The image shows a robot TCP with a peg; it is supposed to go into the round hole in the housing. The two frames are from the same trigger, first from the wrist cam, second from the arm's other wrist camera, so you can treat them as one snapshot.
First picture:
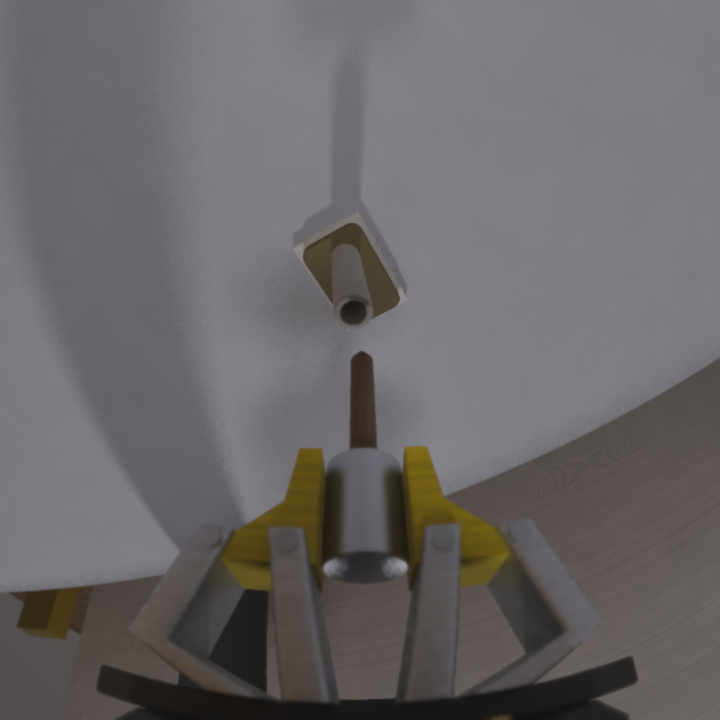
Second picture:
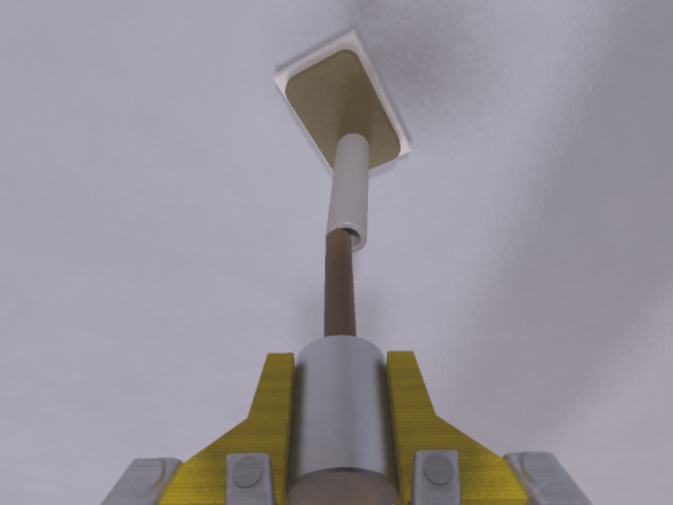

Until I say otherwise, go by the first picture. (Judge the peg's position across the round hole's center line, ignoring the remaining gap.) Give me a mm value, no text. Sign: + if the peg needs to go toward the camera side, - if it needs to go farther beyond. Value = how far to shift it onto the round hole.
11
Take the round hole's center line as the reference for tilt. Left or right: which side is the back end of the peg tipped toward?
Left
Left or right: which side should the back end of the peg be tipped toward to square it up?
Right
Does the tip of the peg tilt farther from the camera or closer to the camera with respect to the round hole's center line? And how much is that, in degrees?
closer, 4°
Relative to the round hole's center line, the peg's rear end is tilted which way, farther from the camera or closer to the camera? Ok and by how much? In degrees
farther, 4°
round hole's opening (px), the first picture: (353, 313)
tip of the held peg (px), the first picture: (361, 353)
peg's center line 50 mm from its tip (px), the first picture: (363, 479)
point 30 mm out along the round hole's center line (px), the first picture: (360, 363)
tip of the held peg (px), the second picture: (338, 230)
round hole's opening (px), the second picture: (346, 239)
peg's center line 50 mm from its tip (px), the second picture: (340, 374)
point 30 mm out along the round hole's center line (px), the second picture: (340, 312)
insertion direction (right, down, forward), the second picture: [0.07, -0.68, 0.73]
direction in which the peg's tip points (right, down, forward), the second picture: [-0.01, -0.62, 0.78]
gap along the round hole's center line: 0.009 m
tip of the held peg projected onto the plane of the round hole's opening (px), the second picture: (339, 212)
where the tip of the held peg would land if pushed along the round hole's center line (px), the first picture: (359, 340)
